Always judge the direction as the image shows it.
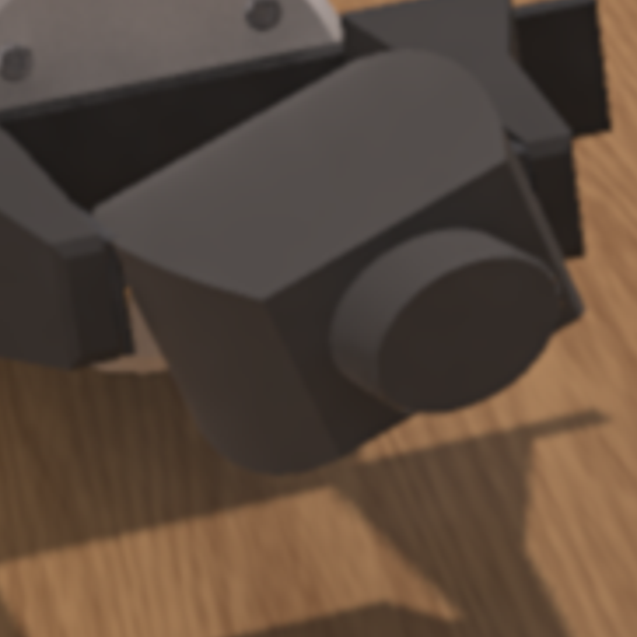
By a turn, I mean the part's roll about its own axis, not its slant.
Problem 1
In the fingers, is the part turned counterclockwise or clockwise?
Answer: counterclockwise
